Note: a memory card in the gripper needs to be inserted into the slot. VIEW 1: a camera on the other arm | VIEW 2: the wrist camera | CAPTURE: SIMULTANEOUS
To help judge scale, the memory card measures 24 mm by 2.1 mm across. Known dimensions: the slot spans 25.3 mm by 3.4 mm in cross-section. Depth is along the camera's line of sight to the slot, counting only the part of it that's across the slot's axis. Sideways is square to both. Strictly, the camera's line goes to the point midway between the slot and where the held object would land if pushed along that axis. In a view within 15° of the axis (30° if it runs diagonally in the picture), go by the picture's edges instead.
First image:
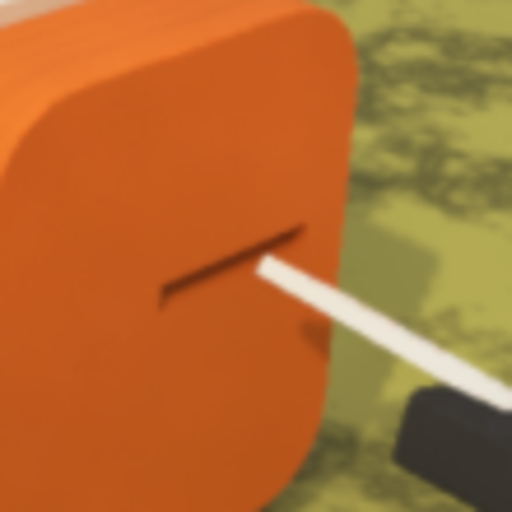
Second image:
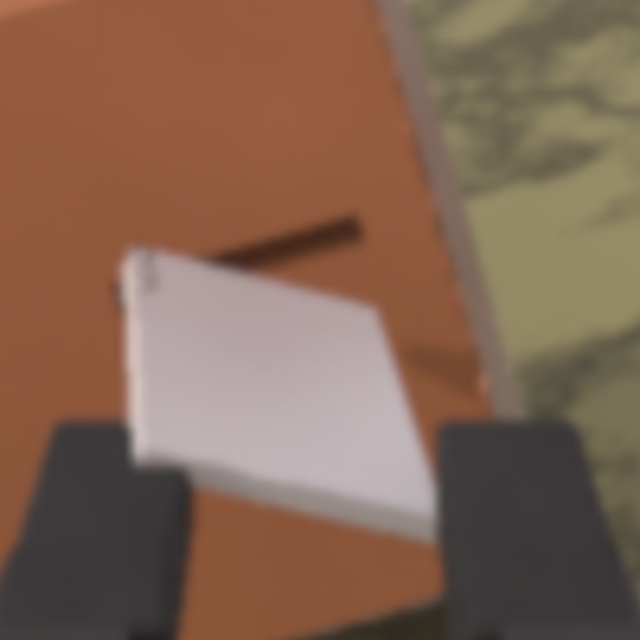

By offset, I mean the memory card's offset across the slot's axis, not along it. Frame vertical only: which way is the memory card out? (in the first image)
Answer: Toward the top
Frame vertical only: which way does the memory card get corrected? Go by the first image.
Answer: Toward the bottom
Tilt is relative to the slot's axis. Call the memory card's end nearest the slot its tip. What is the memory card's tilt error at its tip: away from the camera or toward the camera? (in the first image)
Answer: The tip is off by 9° toward the camera.
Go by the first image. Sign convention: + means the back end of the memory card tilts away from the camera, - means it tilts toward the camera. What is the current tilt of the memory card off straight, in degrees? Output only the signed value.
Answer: +9
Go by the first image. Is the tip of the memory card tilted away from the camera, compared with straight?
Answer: No
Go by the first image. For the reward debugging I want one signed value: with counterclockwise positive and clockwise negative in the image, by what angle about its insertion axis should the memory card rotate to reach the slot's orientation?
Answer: 34°
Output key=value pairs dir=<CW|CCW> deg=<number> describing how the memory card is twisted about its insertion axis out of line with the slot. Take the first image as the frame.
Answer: dir=CW deg=34
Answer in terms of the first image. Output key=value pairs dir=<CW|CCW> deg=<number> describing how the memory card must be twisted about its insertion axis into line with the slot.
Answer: dir=CCW deg=34
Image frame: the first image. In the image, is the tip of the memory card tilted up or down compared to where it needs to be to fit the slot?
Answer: up
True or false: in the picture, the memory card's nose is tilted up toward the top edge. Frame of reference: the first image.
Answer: True
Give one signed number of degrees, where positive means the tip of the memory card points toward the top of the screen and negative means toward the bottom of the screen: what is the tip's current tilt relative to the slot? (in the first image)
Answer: 2
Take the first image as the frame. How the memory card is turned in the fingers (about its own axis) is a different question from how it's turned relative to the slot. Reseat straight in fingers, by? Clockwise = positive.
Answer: -19°
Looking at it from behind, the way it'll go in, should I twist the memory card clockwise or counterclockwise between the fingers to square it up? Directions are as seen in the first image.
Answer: counterclockwise
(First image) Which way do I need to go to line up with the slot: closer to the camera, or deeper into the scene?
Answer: Closer to the camera.
